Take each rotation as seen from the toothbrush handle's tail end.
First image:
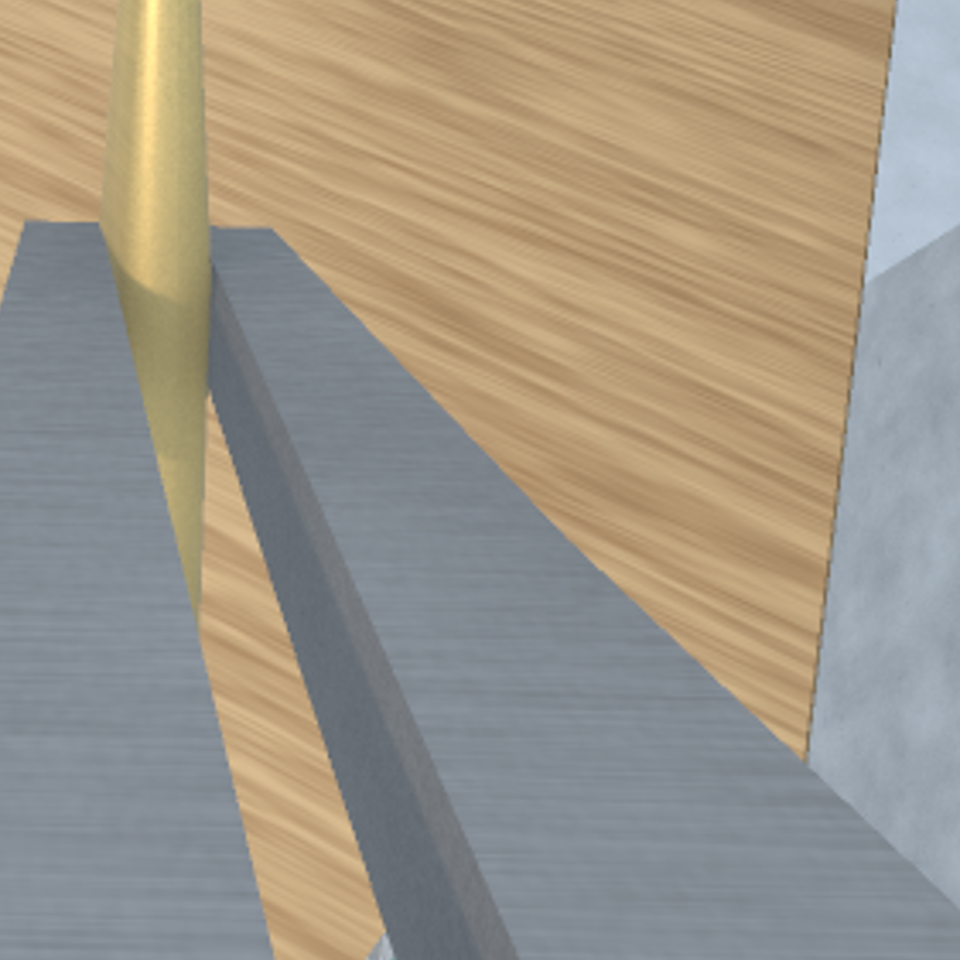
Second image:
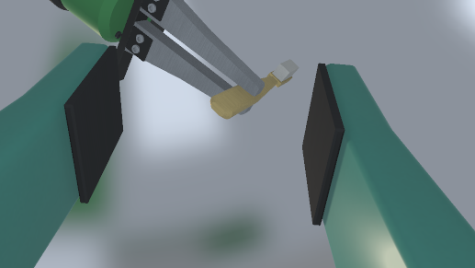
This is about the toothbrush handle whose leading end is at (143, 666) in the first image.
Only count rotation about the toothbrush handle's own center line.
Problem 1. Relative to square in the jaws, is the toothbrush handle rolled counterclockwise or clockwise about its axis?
counterclockwise
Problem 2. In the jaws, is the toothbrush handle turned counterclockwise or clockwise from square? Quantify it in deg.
8 degrees counterclockwise
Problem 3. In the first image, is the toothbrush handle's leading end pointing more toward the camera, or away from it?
away
